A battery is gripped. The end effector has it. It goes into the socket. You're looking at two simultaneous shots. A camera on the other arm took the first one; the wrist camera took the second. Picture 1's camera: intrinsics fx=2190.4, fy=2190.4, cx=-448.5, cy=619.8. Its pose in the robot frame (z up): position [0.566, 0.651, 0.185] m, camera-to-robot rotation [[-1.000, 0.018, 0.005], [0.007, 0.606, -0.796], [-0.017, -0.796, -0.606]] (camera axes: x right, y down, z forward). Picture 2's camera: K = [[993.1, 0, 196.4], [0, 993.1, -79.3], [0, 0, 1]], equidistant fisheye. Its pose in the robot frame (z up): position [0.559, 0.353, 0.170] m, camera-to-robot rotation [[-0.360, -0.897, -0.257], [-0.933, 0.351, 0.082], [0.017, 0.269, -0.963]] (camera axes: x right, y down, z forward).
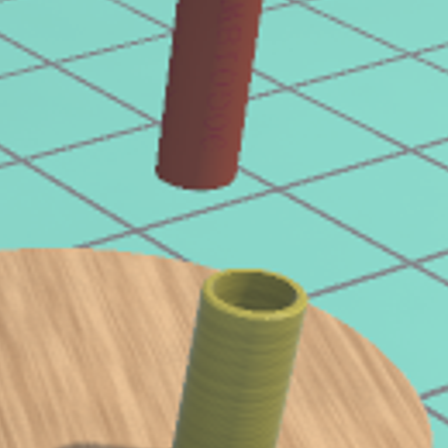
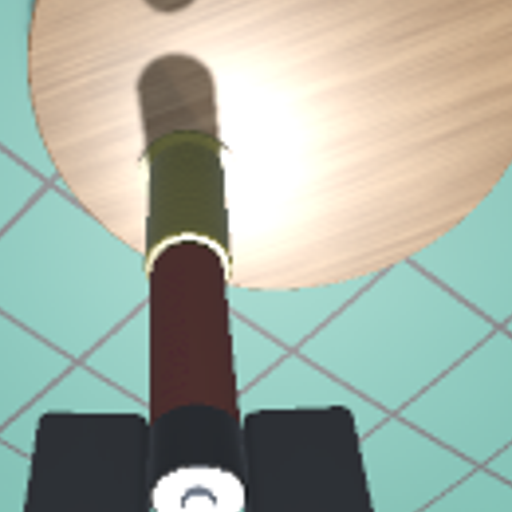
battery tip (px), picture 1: (195, 175)
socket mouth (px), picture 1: (254, 291)
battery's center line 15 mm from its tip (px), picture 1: (210, 68)
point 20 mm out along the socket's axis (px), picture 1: (282, 155)
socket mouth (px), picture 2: (188, 268)
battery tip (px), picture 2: (187, 273)
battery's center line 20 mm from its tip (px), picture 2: (191, 360)
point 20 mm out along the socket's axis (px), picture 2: (189, 348)
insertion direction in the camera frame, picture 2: [-0.02, -0.27, 0.96]
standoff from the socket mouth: 16 mm
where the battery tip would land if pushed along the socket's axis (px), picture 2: (186, 215)
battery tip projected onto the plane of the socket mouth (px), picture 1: (177, 280)

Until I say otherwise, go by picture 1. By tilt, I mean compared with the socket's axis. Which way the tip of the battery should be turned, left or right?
It should be turned to the left.

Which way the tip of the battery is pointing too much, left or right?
It points too much to the right.

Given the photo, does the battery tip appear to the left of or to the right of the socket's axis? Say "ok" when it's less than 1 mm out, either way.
left

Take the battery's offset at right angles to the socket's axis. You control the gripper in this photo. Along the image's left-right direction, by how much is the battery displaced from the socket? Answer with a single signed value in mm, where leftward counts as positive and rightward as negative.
+10 mm

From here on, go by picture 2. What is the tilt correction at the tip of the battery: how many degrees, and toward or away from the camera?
2° toward the camera

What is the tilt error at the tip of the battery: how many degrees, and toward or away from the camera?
2° away from the camera
